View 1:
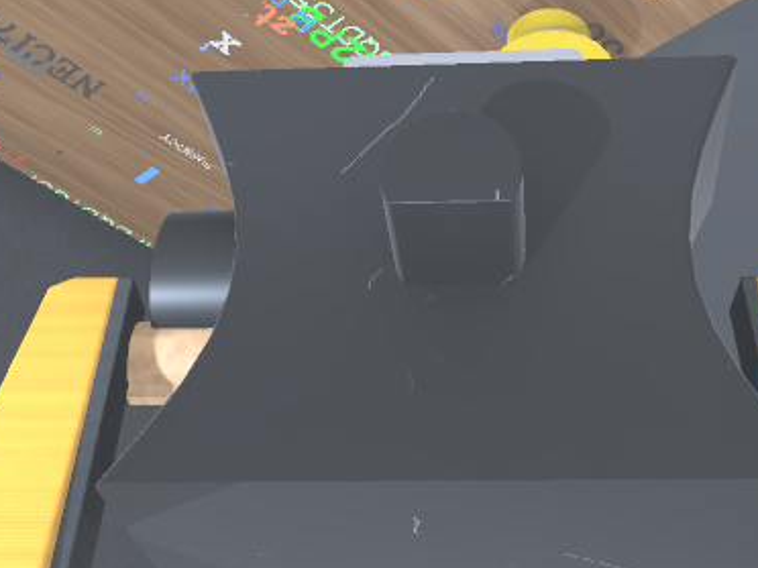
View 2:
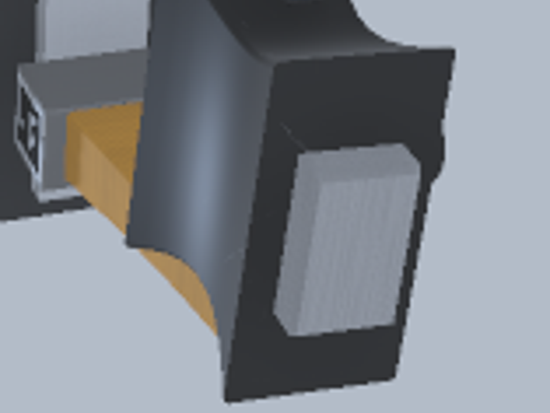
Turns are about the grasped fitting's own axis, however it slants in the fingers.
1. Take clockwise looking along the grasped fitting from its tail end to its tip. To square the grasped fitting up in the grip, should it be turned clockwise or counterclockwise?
clockwise
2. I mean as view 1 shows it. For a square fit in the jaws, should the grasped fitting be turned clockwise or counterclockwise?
clockwise
